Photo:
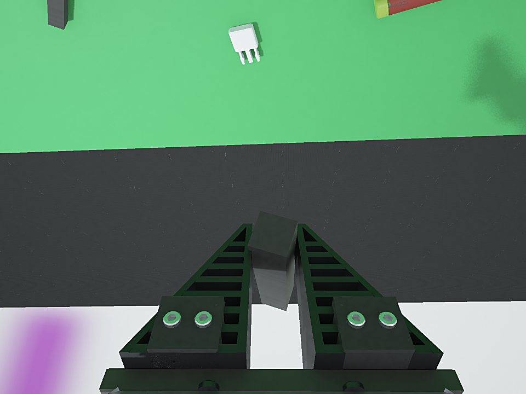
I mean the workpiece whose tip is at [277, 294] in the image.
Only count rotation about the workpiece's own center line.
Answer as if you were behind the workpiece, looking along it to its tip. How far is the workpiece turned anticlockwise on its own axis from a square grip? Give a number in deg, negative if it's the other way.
-18
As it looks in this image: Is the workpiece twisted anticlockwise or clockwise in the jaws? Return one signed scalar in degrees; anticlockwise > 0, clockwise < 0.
-18
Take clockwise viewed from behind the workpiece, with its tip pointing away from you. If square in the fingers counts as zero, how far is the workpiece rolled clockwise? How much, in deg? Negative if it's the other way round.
18
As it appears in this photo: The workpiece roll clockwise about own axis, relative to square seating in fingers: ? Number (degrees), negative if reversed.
18
